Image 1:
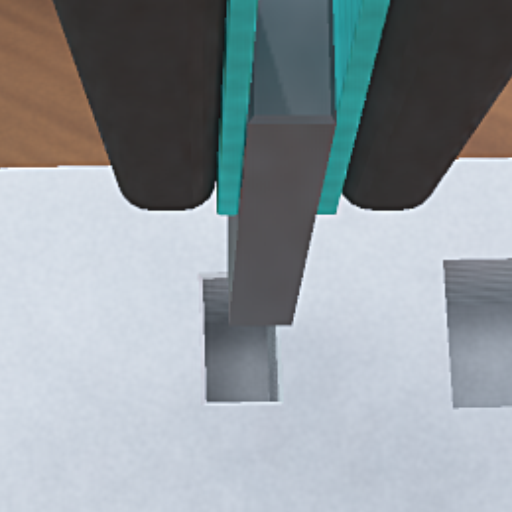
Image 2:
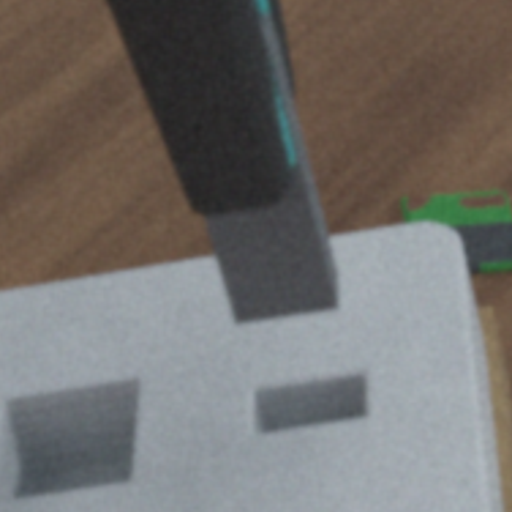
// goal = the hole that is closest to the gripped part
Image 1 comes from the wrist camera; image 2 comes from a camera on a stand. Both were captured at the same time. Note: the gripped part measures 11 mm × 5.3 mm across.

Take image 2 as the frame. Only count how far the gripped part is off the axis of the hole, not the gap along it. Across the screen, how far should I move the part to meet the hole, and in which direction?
0.7 mm to the left
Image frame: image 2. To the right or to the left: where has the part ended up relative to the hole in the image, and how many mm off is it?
To the right, 0.7 mm
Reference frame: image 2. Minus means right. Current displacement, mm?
-0.7 mm
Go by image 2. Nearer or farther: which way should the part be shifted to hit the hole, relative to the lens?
Farther
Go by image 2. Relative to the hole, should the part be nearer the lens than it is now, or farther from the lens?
Farther
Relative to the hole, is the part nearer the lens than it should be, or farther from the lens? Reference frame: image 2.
Nearer
